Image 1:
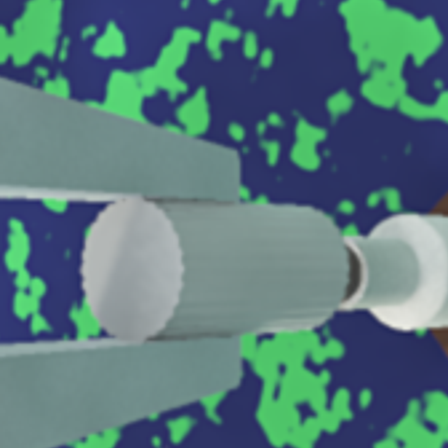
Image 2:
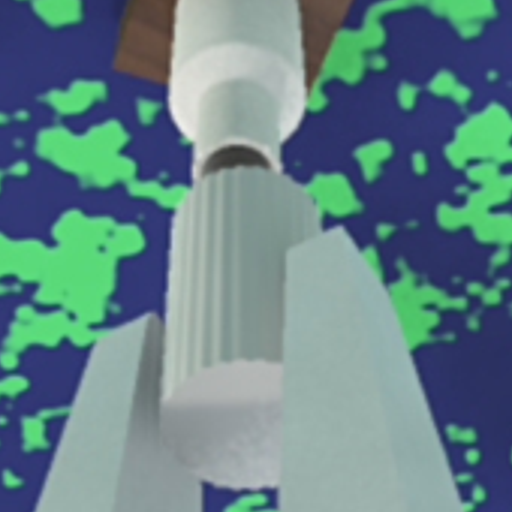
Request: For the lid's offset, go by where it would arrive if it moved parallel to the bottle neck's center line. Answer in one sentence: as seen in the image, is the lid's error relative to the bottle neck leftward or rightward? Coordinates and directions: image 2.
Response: Its error is rightward.
